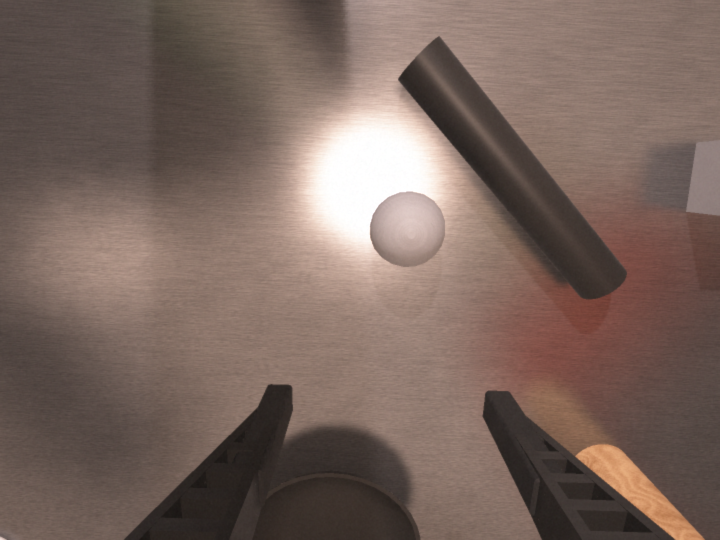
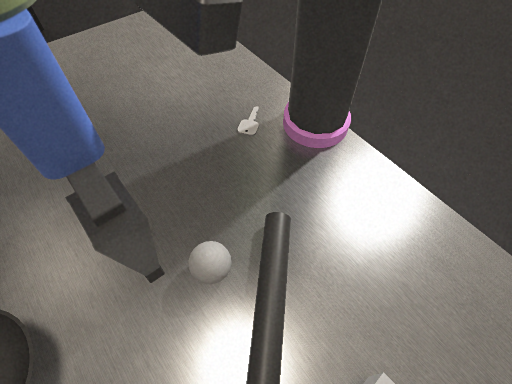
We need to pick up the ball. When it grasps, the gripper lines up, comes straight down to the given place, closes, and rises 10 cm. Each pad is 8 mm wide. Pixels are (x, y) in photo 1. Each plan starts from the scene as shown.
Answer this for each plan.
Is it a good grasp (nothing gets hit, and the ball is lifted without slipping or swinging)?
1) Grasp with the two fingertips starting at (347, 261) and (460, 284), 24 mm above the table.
No.
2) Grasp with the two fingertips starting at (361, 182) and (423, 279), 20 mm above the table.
Yes.
